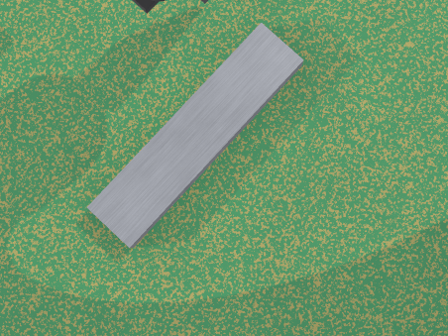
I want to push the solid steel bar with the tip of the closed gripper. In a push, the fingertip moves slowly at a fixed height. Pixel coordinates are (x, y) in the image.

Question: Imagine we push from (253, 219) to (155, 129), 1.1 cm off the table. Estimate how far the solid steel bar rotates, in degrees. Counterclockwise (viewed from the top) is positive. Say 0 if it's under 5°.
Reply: -28
